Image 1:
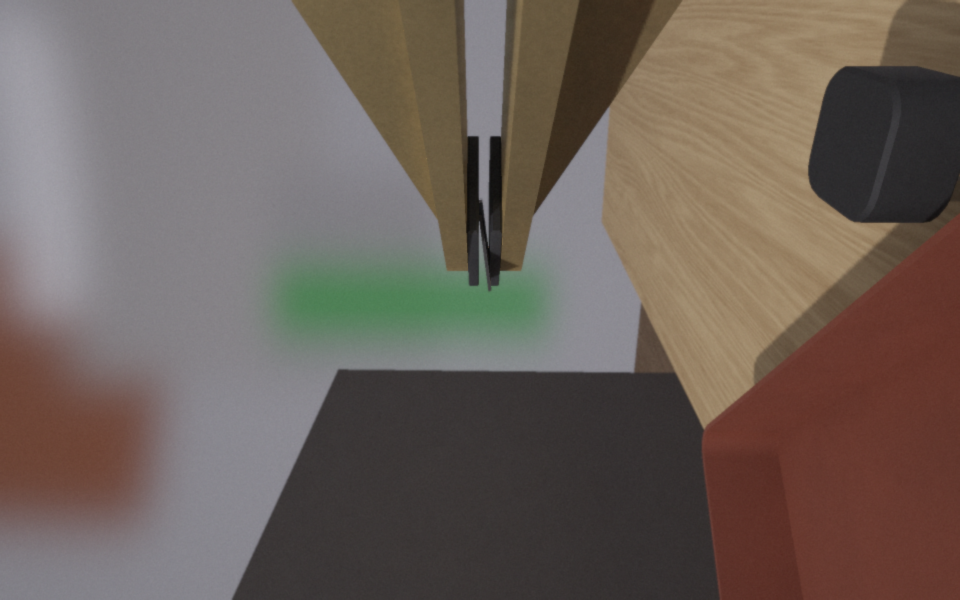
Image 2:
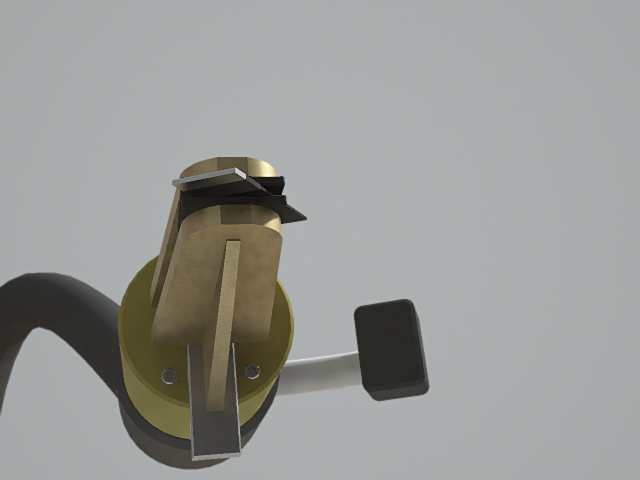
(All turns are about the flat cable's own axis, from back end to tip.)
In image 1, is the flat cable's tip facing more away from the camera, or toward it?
Away

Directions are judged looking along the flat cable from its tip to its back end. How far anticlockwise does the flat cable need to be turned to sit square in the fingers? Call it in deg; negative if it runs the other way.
7
